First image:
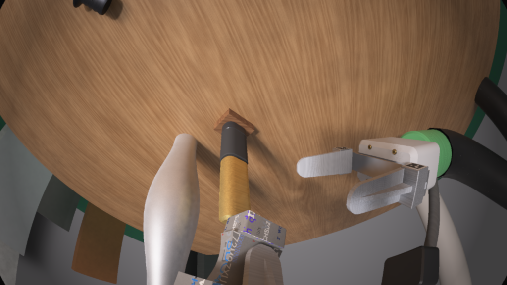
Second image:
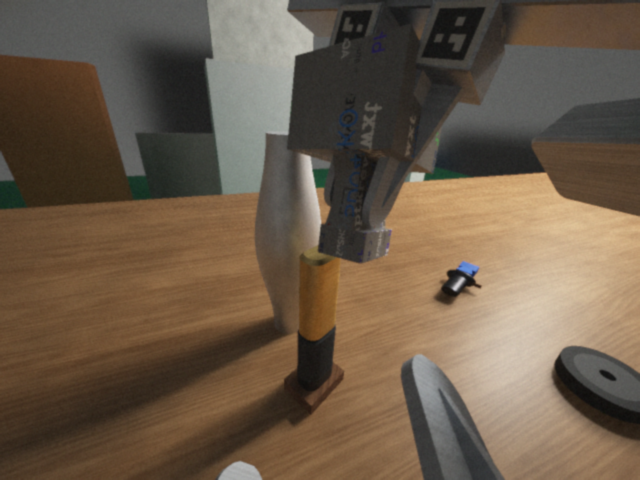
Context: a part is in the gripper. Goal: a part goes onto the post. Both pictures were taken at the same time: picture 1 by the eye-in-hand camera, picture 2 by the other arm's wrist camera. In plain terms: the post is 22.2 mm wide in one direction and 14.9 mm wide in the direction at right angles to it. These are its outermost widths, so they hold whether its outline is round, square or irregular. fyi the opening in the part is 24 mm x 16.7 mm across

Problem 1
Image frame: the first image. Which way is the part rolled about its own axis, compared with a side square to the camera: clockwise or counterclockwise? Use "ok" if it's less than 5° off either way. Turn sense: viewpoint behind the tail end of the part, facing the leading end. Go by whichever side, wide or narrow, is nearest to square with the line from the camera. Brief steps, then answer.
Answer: Across its leading end, its midline runs from x=237, y=213 to x=274, y=232
Square to the camera, that would run from x=232, y=218 to x=281, y=228
So it's rolled about 35° clockwise
Answer: Clockwise
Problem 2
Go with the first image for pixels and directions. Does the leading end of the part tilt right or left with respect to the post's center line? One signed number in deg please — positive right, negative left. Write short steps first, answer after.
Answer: Leading end at x=257, y=224
10 mm back along its center line: x=253, y=240
If it were straight, that would be at x=258, y=240
The difference has a component of 5.2 px left
At about 1.85 px/mm, that's 5.2 / 1.85 = 2.8 mm
Its tail end leans asin(2.8 / 10) = 16° that way, so its leading end points right
Answer: 16
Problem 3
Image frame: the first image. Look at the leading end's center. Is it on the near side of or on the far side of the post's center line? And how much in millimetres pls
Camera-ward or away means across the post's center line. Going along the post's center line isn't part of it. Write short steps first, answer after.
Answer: The first image: leading end at x=257, y=224, post at x=235, y=223
The second image: leading end at x=354, y=253, post at x=320, y=251
Let g be the gap along the axis, d the offset away from the first image's camera, and s the offset to the right in the first image
s ≈ 12.9 mm
In the first image it looks 1.1 mm out along the axis: 0.94 g + 0.33 d - 0.02 s = 1.1
In the second image it looks 14.6 mm across the axis (right is positive): -1.0 d + 0.04 s = 14.6
Solving: g = 6.4 mm, d = -14.1 mm
Answer: Near side, 14.1 mm
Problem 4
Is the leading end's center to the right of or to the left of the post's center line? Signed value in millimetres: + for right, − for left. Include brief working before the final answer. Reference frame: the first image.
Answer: Leading end at x=257, y=224, post at x=235, y=223
Gap along the axis ≈ 6.4 mm
Pushed straight on, it lands at x=256, y=214
Its miss has a component of 20.9 px right
Scale that way ≈ 1.63 px/mm
Offset = 20.9 / 1.63 = 12.8 mm
Answer: 12.8
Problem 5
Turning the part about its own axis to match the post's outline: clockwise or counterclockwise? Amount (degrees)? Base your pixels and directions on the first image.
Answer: Clockwise, 5°
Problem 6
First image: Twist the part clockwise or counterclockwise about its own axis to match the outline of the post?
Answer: Clockwise
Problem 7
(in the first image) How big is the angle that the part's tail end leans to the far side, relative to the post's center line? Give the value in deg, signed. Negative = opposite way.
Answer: -5
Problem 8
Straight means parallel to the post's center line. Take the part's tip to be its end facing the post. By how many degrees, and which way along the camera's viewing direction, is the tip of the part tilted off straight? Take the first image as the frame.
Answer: 5° away from the camera
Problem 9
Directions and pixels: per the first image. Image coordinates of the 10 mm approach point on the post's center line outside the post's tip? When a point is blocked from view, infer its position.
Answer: x=236, y=237
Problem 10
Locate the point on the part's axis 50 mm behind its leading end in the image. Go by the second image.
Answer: x=370, y=134
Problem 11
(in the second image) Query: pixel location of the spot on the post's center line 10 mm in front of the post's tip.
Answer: x=321, y=232
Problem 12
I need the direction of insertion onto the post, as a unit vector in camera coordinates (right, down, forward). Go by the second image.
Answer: [-0.04, 0.90, 0.44]
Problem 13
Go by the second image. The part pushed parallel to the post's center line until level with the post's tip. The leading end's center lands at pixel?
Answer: x=352, y=266
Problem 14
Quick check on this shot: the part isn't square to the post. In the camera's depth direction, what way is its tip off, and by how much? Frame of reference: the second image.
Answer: Toward the camera, 17°
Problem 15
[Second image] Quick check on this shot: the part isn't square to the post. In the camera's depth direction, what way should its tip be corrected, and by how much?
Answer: Away from the camera, 17°
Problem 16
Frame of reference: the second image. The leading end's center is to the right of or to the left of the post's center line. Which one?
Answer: Right
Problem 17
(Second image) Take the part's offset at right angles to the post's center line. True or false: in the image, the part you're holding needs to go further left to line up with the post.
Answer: True
